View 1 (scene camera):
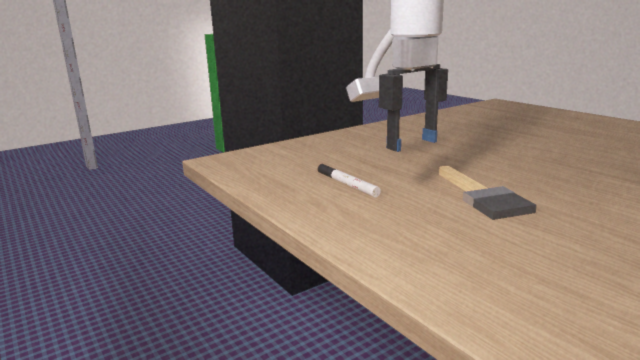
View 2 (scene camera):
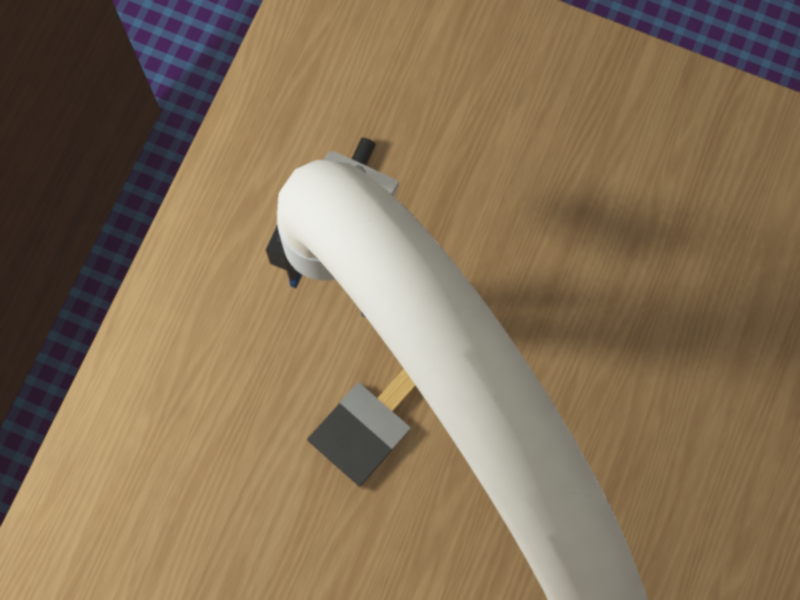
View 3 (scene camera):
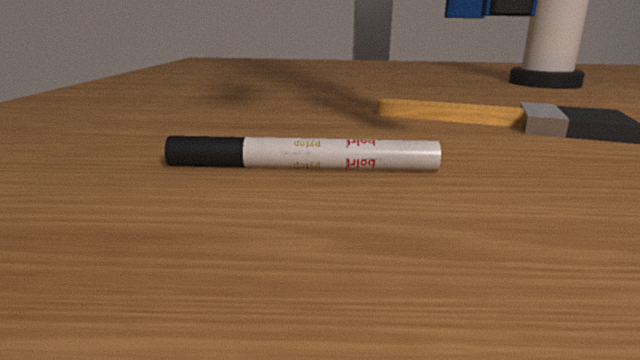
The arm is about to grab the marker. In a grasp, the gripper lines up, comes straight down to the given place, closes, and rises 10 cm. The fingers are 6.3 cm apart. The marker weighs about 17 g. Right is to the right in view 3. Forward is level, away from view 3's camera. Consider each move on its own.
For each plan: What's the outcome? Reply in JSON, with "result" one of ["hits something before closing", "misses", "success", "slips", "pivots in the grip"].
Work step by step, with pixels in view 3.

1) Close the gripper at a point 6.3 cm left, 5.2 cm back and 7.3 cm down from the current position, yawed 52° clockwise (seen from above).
Open fingertips: (322, 182) and (414, 159)
Their height above the table: 0.4 cm
Way in: a finger hits the marker at (431, 141).
Answer: {"result": "hits something before closing"}

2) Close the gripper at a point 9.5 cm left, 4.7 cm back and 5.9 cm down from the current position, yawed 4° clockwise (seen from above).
Open fingertips: (299, 157) and (314, 125)
Their height above the table: 1.8 cm
Way in: clear.
Between the pads: nothing. They close 0.2 cm short of it.
Answer: {"result": "misses"}

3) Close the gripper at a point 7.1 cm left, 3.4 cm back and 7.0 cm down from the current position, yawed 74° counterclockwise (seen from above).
Open fingertips: (298, 149) and (413, 160)
Their height above the table: 0.7 cm
Way in: a finger hits the marker at (416, 141).
Answer: {"result": "hits something before closing"}

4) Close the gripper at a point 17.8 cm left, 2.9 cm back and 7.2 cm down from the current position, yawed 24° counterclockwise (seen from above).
Open fingertips: (153, 138) and (162, 169)
Their height above the table: 0.5 cm
Way in: clear.
The fingers overlap it by 1.1 cm from their tips.
They meet a corner or a slope.
That's too steep for friction to hold.
Answer: {"result": "slips"}

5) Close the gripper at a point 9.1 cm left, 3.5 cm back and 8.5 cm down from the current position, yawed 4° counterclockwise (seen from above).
Open fingertips: (314, 162) and (320, 202)
Their height above the table: -0.8 cm
Way in: a finger hits the table at (332, 147).
Answer: {"result": "hits something before closing"}
